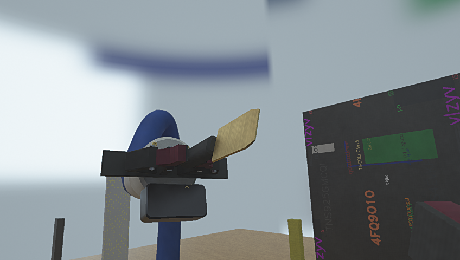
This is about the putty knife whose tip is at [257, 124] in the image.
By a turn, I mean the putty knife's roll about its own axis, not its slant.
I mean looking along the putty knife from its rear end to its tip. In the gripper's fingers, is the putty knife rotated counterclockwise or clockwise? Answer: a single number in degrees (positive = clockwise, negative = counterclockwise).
-15

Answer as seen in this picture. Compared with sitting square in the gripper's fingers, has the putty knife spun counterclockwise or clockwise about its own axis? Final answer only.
clockwise

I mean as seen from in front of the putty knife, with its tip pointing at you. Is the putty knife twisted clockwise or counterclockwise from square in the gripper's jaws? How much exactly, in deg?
clockwise, 15°

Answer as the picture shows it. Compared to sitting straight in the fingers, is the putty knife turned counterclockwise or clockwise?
clockwise
